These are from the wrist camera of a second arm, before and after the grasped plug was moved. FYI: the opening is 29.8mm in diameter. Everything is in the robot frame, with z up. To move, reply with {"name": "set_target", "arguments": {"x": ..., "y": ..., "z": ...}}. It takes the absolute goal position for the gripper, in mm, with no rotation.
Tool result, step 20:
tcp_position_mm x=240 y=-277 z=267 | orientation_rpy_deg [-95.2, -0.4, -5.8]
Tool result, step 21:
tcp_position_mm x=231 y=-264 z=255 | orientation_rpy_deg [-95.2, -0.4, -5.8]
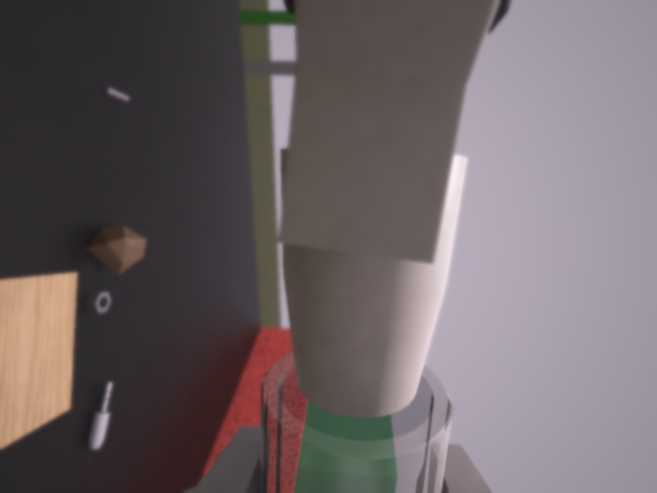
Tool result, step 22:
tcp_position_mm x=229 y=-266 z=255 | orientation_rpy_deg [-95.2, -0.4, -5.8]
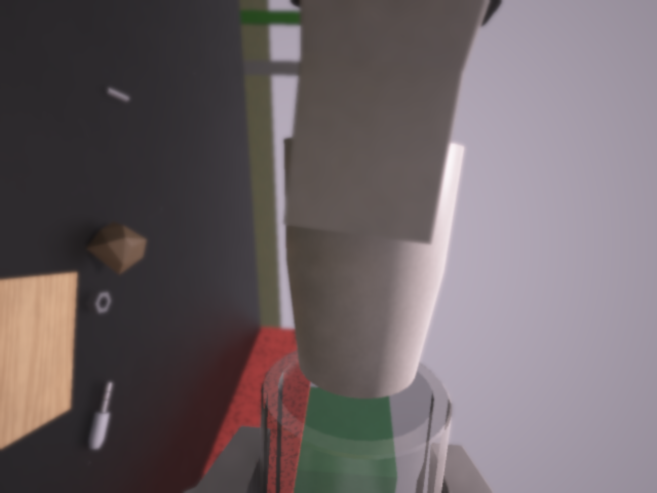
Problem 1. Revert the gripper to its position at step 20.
{"name": "set_target", "arguments": {"x": 240, "y": -277, "z": 267}}

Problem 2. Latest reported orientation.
[-95.2, -0.4, -5.8]
